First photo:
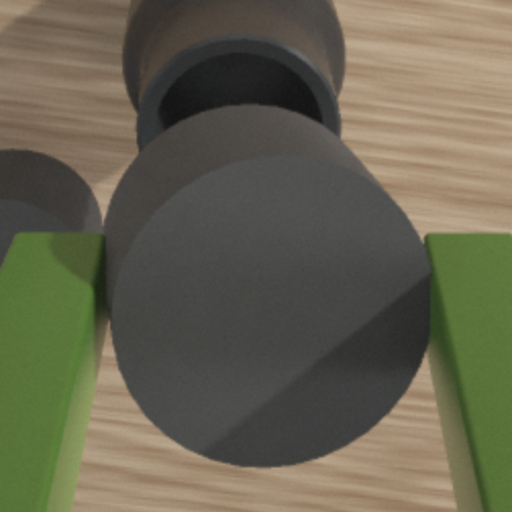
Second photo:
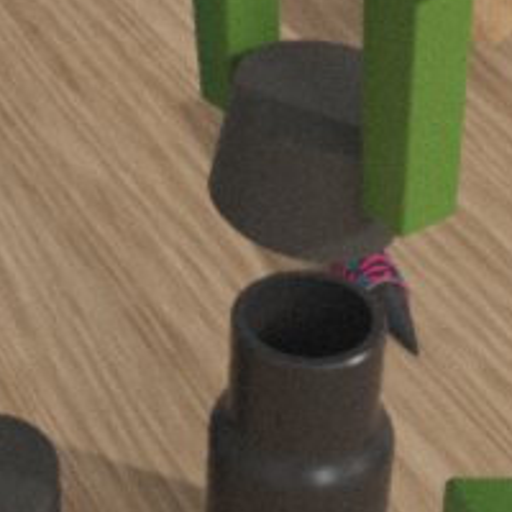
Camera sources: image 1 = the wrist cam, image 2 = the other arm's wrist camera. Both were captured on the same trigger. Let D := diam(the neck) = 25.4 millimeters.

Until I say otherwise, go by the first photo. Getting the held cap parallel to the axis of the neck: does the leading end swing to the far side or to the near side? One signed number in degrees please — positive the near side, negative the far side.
8
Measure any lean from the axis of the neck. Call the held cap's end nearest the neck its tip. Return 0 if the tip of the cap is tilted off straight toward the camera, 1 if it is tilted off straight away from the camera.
1
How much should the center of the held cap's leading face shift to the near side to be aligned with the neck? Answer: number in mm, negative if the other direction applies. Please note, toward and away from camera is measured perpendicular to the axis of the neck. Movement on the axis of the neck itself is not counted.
2
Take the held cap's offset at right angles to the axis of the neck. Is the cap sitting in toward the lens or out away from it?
out
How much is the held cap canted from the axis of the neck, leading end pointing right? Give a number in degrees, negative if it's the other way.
-7
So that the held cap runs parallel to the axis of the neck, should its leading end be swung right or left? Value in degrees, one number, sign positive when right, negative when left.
7
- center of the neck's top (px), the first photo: [239, 132]
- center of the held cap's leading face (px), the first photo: [243, 241]
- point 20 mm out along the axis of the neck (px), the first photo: [243, 203]
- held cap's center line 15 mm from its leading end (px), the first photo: [266, 293]
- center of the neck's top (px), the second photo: [308, 315]
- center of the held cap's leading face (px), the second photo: [302, 201]
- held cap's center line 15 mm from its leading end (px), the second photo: [326, 123]
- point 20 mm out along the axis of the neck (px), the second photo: [315, 217]
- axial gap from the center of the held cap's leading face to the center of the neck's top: 24 mm
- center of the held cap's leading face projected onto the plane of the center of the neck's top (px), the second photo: [295, 320]
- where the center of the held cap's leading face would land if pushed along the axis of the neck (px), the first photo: [238, 151]
